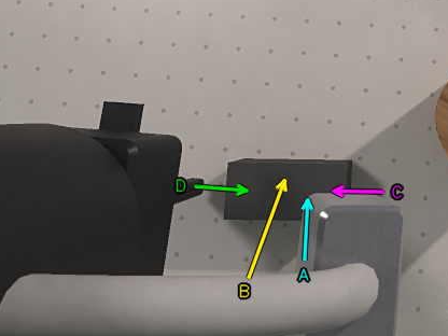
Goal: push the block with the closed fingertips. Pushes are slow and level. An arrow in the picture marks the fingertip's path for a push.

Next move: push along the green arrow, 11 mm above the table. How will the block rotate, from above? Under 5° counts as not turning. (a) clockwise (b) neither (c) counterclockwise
b
